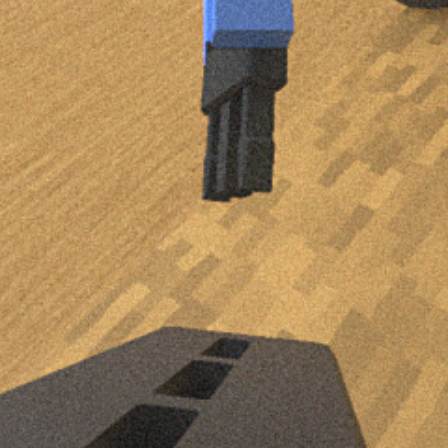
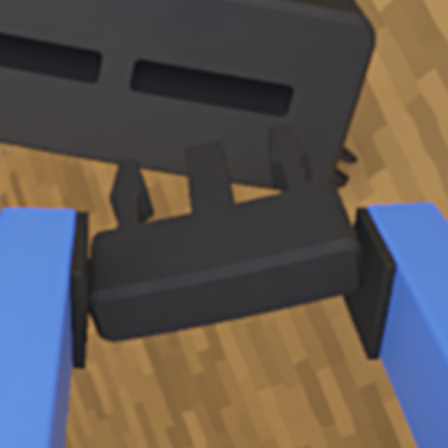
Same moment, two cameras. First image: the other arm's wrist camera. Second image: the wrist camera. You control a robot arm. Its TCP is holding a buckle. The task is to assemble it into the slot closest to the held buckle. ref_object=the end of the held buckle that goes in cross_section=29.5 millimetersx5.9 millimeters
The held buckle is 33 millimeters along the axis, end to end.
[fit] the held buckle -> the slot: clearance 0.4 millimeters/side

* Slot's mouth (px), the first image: (228, 347)
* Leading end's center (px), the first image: (233, 196)
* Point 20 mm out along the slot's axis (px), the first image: (234, 233)
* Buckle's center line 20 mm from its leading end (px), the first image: (239, 98)
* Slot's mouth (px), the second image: (212, 88)
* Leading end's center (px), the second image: (206, 158)
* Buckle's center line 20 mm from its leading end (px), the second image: (218, 234)
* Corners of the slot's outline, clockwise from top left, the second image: (135, 57), (295, 86), (286, 117), (128, 90)
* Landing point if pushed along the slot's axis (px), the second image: (197, 85)
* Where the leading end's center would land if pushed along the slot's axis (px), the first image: (225, 348)

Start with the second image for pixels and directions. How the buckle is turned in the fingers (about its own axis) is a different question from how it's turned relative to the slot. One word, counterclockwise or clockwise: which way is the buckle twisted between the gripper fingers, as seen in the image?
counterclockwise

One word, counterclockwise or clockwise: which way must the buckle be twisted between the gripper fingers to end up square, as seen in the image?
clockwise

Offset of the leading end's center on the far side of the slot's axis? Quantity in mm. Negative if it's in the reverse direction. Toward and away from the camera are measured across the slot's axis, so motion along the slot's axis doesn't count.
-1.1

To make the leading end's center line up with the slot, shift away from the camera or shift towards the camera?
Away

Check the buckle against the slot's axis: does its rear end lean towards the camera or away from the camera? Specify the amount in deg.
1° away

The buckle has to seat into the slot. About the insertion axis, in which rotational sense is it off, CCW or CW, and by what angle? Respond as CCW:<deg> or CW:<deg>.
CCW:25

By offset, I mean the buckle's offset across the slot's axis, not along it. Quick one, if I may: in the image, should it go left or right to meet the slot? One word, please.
right

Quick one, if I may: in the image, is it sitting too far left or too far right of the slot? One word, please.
left

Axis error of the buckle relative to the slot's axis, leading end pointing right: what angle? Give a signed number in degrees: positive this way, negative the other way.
-1

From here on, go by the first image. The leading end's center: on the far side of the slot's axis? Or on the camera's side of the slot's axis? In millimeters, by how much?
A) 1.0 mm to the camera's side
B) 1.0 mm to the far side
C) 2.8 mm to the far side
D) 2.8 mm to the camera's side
D
